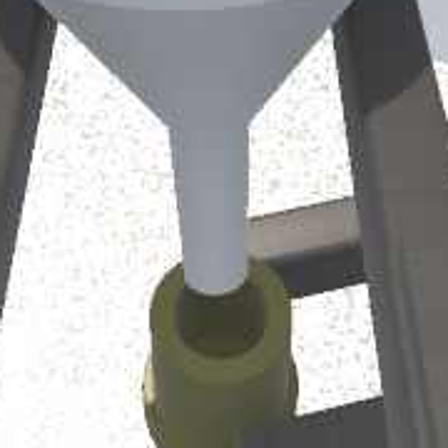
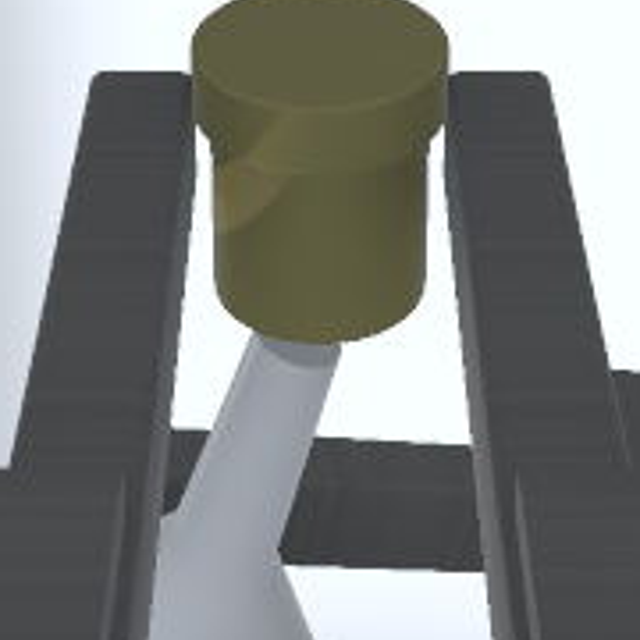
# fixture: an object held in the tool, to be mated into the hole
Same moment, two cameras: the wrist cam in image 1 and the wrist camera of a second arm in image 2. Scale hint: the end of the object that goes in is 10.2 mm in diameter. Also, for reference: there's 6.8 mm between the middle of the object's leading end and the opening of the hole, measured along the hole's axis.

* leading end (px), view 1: x=215, y=272
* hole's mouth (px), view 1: x=221, y=313
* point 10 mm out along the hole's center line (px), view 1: x=221, y=271
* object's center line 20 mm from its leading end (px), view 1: x=209, y=144
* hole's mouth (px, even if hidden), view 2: x=320, y=277
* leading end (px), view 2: x=298, y=338
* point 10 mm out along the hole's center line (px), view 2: x=320, y=368
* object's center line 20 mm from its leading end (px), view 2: x=235, y=507
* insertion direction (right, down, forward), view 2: [0.00, -0.92, -0.39]
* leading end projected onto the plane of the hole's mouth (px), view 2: x=298, y=275
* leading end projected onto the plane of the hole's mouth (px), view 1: x=215, y=301
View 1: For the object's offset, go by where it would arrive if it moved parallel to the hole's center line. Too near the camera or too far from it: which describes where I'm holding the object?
Too far from it.
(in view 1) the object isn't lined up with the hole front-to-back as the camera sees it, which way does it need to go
forward, toward the camera
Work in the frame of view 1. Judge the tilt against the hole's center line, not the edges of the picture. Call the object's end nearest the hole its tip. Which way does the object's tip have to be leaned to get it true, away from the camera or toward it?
Away
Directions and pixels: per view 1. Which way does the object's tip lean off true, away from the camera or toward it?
Toward
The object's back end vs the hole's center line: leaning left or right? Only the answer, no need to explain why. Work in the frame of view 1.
left
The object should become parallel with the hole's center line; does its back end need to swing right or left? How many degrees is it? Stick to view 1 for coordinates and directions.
2.4° right
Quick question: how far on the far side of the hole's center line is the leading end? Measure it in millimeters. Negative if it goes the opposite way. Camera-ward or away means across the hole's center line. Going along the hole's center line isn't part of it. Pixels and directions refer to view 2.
0.3
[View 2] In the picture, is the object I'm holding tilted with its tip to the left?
No
